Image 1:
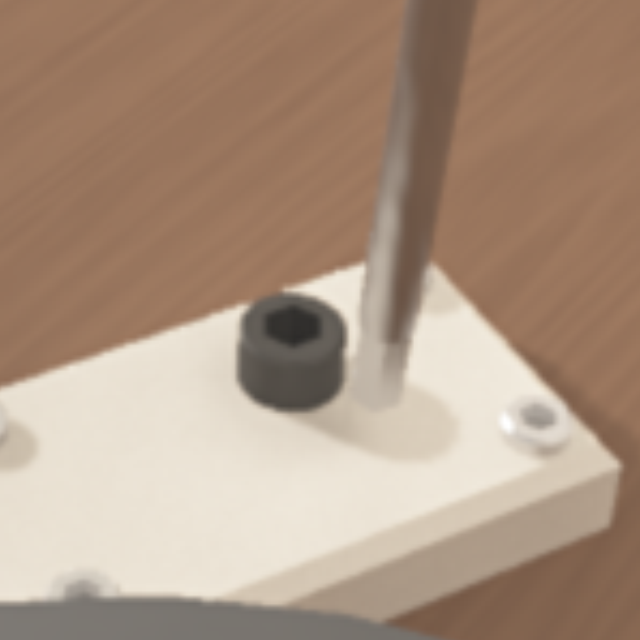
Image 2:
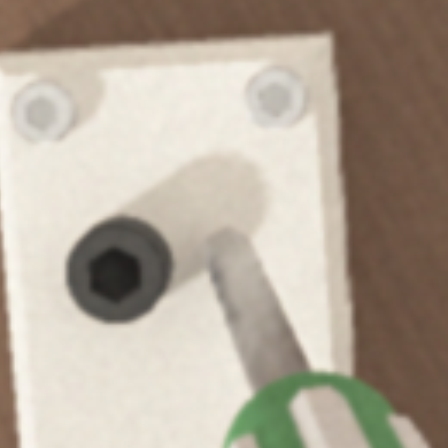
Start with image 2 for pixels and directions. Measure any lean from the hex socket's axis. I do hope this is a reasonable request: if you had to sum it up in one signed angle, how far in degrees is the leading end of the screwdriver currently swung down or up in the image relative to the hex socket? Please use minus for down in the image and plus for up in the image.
+3°
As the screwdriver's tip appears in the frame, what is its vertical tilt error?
Tip tilted up
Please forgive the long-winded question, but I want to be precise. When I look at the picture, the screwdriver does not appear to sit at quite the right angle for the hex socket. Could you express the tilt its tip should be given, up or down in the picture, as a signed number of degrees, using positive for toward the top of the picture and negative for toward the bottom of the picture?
-3°
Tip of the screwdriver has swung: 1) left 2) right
1
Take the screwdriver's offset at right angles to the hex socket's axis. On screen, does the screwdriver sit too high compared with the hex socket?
Yes
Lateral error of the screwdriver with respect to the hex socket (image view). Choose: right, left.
Right
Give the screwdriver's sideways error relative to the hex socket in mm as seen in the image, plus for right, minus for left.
+10.9 mm
